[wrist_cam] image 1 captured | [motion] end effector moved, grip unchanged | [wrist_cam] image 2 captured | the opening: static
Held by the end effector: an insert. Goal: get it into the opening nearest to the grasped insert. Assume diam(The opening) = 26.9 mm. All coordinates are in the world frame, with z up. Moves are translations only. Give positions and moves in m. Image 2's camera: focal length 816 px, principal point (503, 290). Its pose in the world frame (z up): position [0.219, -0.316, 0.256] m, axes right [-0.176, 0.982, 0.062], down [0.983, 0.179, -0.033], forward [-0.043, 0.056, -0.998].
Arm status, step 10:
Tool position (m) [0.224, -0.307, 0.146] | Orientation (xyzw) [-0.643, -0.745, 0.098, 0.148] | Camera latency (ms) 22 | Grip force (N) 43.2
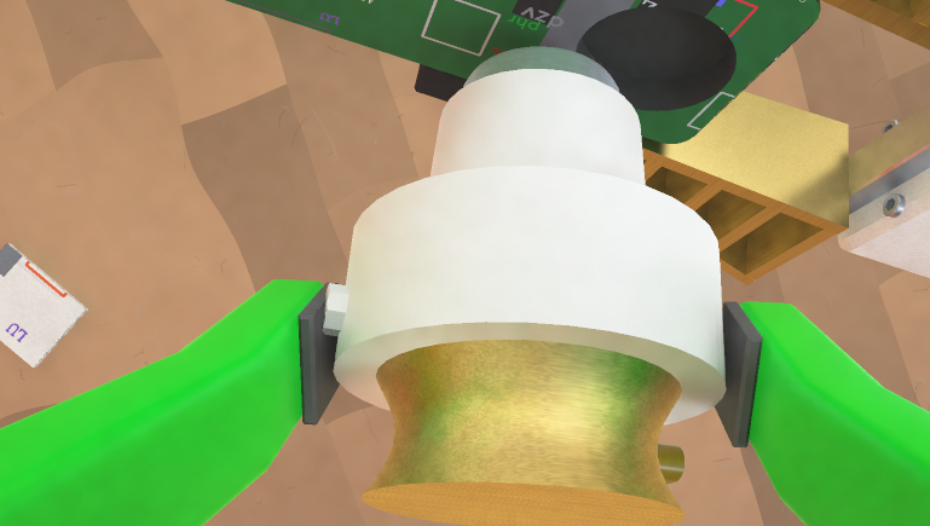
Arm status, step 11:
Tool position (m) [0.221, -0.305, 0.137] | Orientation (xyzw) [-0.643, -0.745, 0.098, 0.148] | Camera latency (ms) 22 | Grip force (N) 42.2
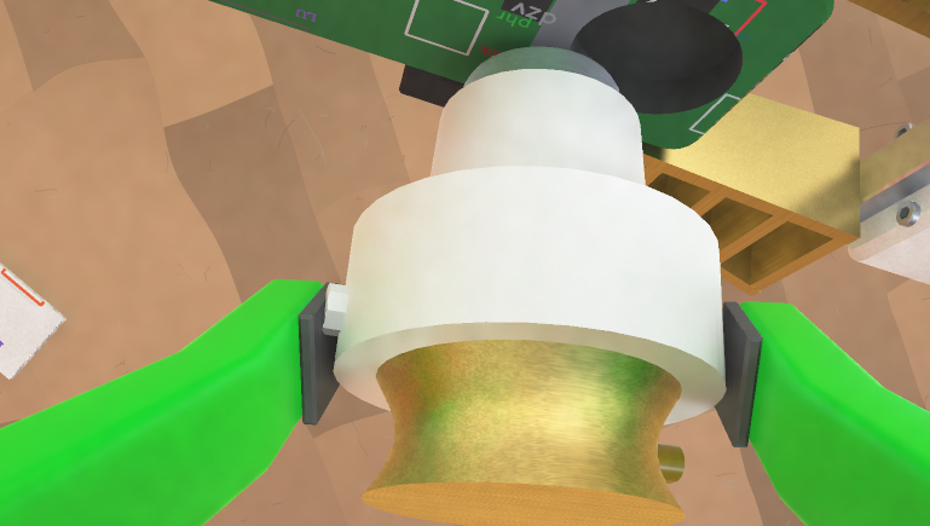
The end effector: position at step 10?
[0.224, -0.307, 0.146]

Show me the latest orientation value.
[-0.643, -0.745, 0.098, 0.148]

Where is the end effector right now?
[0.221, -0.305, 0.137]
